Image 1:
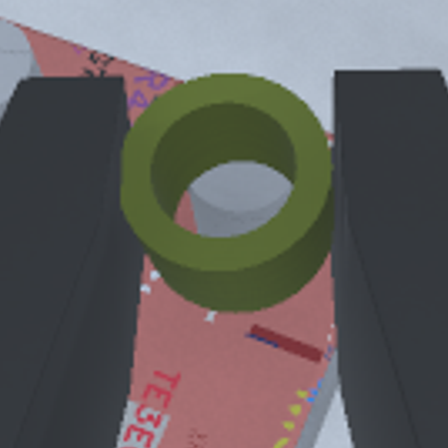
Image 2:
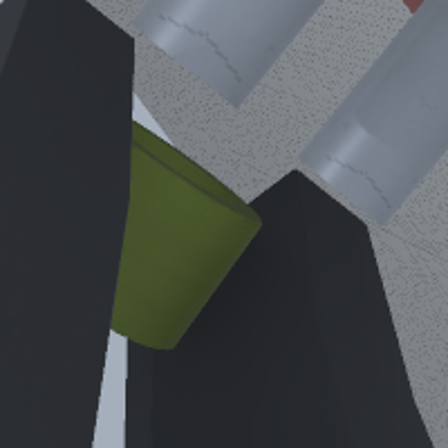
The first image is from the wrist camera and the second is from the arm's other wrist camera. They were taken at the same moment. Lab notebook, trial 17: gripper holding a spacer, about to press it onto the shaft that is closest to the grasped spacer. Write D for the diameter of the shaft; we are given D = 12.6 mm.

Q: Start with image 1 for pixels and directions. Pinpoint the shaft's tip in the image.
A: (240, 158)
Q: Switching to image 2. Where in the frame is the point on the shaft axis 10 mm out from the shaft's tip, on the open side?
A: (116, 151)
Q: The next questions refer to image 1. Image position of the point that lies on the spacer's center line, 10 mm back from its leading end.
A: (227, 181)
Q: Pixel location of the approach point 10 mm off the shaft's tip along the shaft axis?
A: (237, 116)
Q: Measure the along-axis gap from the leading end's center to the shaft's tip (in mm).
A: 7 mm
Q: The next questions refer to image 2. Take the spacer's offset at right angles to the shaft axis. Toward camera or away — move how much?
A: 9 mm away from the camera.
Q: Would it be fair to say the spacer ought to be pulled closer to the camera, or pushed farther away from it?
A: pushed
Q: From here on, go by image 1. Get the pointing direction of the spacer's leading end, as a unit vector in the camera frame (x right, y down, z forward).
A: [0.08, 0.39, 0.92]
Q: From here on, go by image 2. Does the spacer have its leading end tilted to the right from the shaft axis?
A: No
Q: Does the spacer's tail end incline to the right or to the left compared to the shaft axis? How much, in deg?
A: Right, 4°
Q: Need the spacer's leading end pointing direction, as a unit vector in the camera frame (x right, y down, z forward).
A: [0.57, -0.81, -0.13]
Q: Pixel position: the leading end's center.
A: (171, 157)
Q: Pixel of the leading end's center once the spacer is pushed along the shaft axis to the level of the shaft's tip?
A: (220, 96)
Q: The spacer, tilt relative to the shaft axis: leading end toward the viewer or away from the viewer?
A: Toward
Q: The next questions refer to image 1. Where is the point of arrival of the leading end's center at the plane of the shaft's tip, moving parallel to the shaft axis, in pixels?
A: (241, 244)
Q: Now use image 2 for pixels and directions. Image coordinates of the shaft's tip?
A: (183, 66)
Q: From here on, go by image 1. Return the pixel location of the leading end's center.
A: (239, 221)
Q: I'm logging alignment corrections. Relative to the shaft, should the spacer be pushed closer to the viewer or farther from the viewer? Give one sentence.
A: It should be pushed farther from the viewer.
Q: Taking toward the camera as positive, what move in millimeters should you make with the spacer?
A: -10 mm
